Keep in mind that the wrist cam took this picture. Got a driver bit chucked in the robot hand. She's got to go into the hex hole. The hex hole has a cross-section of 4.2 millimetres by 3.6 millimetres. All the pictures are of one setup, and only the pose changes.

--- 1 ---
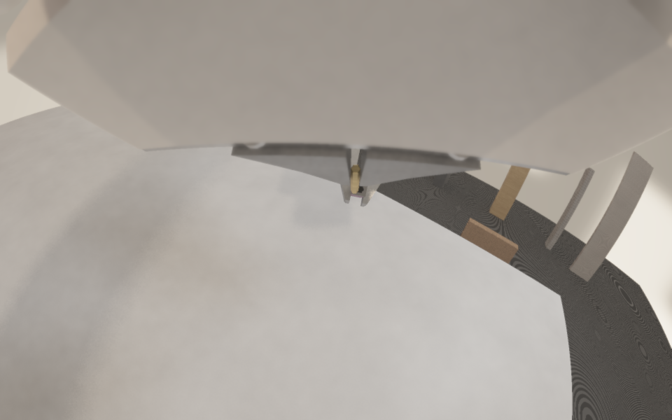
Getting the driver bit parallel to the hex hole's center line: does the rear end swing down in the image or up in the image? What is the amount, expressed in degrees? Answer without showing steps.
down, 11°
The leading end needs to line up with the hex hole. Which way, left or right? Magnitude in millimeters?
right, 3.3 mm

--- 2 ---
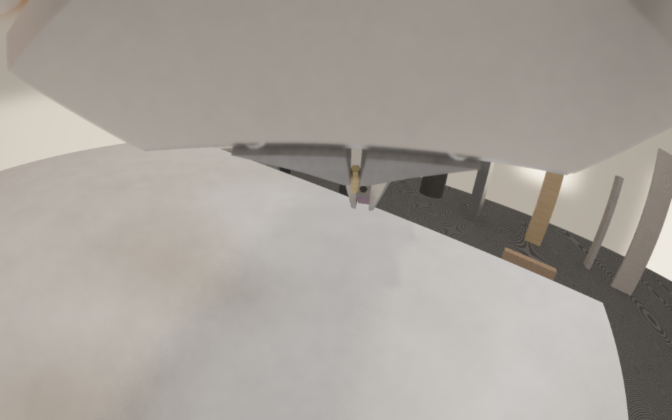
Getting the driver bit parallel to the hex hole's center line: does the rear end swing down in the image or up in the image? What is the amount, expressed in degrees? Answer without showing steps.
0°
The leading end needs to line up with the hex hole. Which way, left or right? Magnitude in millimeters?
right, 4.2 mm

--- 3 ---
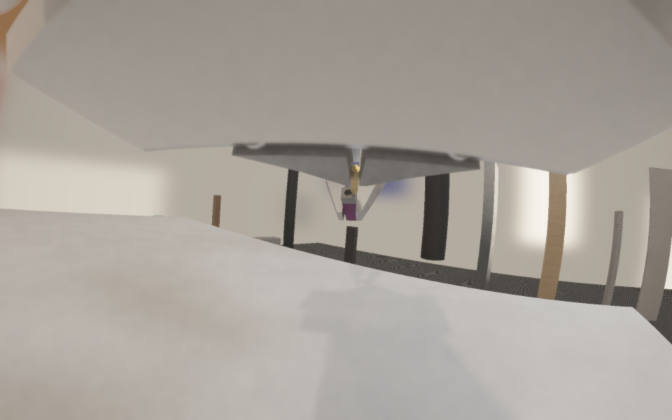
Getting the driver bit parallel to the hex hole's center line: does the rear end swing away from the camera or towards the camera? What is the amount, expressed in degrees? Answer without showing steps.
away, 21°
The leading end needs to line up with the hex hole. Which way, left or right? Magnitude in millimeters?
left, 3.2 mm
